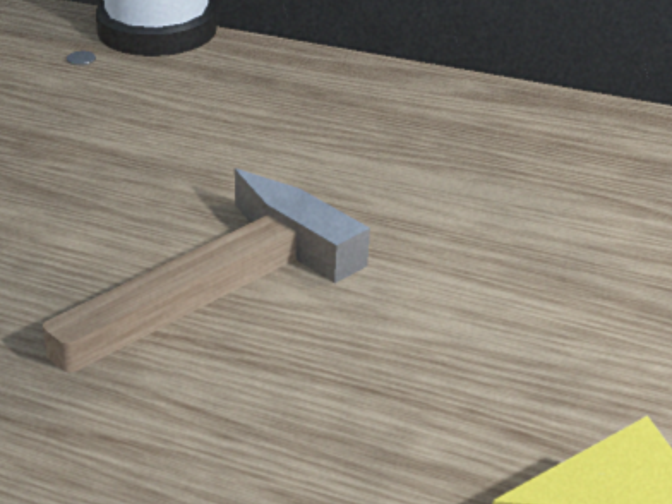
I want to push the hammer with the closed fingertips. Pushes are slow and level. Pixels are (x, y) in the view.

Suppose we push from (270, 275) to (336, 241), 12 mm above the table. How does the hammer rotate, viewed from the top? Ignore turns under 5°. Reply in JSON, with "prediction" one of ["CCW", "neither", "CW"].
{"prediction": "CCW"}
